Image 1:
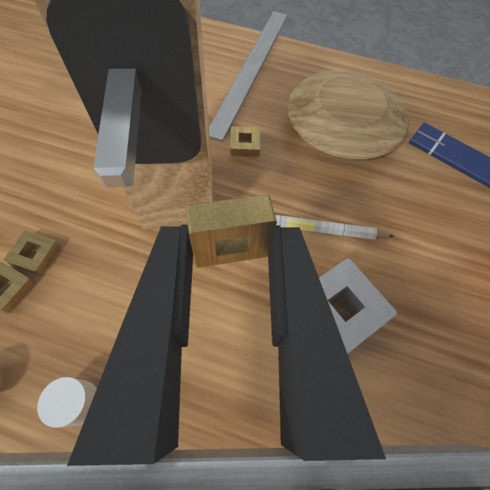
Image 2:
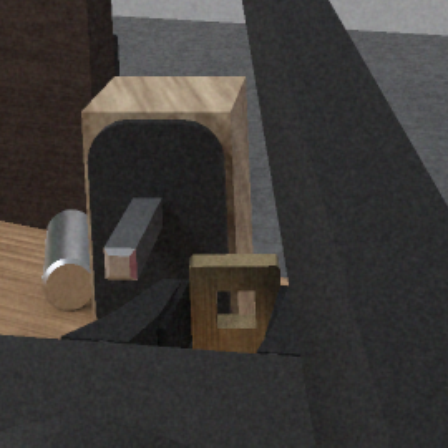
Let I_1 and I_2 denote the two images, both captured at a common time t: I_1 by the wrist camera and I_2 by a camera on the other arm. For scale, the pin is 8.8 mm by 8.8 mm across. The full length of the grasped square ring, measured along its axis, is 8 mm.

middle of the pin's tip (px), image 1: [113, 181]
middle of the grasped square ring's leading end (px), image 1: [228, 220]
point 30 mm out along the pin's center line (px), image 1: [102, 278]
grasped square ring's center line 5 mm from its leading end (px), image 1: [231, 236]
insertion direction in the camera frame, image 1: [-0.07, -0.90, 0.44]
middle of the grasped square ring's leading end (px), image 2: [235, 296]
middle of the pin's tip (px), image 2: [119, 266]
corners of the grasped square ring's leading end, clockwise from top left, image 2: [189, 254], [278, 253], [281, 337], [193, 338]
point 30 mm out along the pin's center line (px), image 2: [94, 313]
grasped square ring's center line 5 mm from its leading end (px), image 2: [235, 304]
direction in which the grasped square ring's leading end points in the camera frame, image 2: [0.09, -0.10, 0.99]
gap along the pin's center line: 14.1 mm
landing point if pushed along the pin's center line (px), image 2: [241, 274]
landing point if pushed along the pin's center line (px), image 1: [226, 180]
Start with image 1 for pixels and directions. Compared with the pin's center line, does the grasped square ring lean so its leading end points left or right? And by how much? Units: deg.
left, 6 deg
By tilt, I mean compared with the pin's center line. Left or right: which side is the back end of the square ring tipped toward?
Right
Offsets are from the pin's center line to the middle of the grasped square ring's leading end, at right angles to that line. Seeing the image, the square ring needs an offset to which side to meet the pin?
The left
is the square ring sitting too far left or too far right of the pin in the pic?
too far right
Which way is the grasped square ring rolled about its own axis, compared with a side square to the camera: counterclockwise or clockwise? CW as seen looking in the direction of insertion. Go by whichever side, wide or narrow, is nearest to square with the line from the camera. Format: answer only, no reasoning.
clockwise
